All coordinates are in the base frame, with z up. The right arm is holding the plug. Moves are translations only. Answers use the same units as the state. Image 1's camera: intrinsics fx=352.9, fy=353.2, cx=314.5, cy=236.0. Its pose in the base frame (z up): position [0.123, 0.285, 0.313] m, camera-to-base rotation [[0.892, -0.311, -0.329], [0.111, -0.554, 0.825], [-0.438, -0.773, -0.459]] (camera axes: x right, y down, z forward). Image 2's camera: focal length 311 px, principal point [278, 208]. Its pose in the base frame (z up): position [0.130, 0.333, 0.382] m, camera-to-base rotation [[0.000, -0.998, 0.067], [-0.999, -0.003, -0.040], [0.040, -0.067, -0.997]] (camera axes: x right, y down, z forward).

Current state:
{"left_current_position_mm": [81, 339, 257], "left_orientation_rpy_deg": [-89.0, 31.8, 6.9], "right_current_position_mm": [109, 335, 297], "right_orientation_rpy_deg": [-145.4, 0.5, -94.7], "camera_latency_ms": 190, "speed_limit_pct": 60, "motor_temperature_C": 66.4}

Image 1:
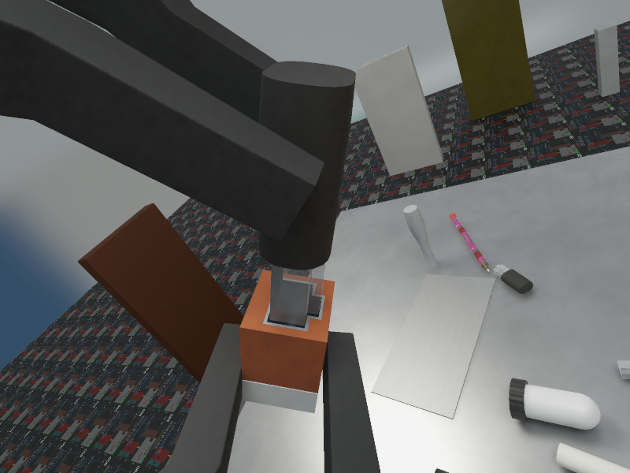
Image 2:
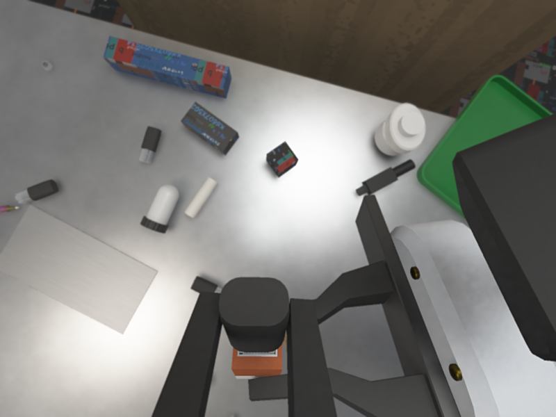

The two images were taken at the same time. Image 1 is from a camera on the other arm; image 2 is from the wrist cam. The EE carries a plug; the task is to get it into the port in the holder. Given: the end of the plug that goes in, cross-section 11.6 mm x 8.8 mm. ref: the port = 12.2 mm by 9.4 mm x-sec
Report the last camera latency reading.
190 ms
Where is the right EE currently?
[109, 335, 297]
